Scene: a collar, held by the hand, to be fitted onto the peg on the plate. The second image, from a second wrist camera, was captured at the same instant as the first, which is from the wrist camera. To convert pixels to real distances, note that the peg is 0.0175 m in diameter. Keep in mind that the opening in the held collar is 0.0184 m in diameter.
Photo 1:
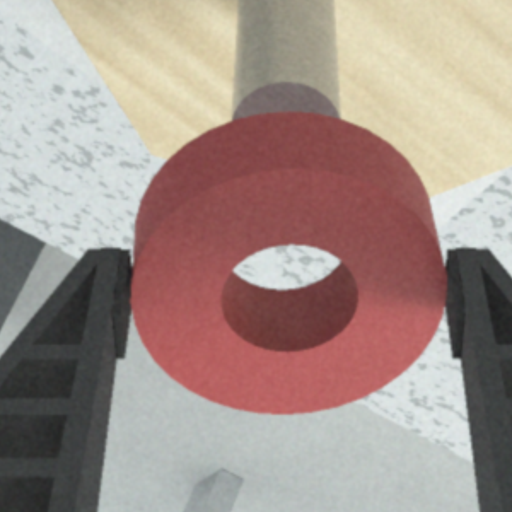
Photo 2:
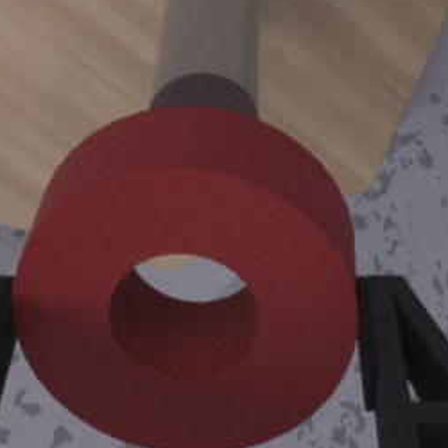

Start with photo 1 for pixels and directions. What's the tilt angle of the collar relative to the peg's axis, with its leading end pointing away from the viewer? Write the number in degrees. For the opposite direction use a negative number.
-0.6

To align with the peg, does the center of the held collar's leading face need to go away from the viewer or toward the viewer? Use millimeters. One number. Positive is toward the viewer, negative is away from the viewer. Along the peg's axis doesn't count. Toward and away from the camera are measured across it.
-0.1

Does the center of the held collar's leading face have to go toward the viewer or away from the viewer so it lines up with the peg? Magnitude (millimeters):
away, 0.1 mm

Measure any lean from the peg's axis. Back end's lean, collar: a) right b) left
a

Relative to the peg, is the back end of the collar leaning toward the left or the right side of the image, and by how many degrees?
Toward the right side, 3.1 degrees

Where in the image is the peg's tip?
(286, 130)

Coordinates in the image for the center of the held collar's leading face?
(284, 238)

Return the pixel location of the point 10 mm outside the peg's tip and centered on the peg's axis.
(286, 165)

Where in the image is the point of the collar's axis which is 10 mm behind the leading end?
(288, 282)

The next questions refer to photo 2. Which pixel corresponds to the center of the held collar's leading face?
(195, 244)

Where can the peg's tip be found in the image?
(202, 122)

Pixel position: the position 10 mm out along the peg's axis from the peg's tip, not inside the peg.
(200, 160)

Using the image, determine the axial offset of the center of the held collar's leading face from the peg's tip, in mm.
28.6 mm

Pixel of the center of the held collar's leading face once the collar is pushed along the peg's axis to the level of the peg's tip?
(204, 123)

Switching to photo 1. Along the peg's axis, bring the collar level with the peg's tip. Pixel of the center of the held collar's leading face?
(284, 129)
